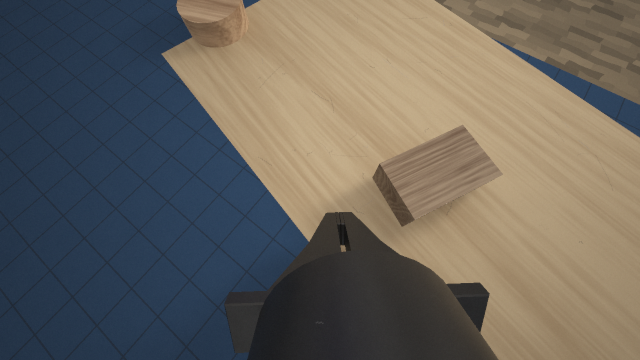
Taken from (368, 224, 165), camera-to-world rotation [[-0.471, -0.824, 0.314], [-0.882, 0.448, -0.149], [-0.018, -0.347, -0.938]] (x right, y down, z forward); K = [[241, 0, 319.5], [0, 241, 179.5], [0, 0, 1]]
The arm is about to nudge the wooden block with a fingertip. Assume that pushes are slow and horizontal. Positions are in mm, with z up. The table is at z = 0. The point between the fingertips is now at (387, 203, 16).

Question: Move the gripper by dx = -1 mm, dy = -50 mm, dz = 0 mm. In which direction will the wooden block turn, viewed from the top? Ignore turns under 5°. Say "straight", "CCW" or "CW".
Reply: straight

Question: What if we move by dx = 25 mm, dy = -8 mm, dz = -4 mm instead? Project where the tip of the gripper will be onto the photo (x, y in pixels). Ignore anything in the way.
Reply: (329, 184)

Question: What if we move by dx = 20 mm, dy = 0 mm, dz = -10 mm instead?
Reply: (323, 198)
